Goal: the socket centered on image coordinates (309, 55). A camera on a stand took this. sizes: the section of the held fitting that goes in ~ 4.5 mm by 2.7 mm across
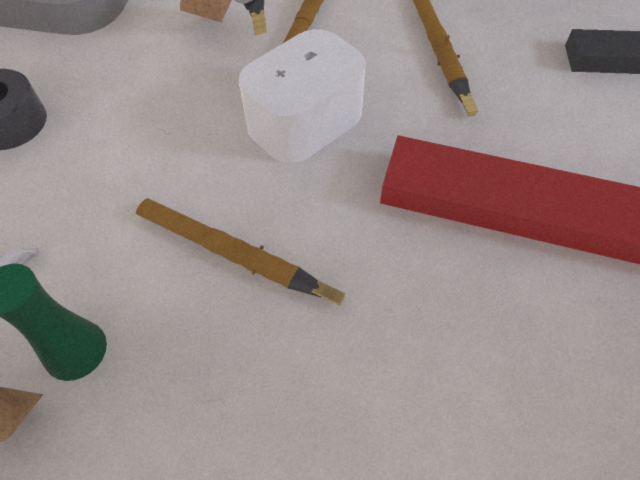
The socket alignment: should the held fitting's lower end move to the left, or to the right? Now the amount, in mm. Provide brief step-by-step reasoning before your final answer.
Lower end at (259, 31), socket at (309, 55)
Gap along the axis ≈ 10.6 mm
Pushed straight in, it lands at (262, 56)
Its miss has a component of 46.9 px to the left
Scale that way ≈ 2.79 px/mm
Offset = 46.9 / 2.79 = 16.8 mm
Answer: 16.8 mm right
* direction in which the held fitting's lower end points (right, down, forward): [0.03, 0.48, 0.88]
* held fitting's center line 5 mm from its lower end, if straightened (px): (258, 19)
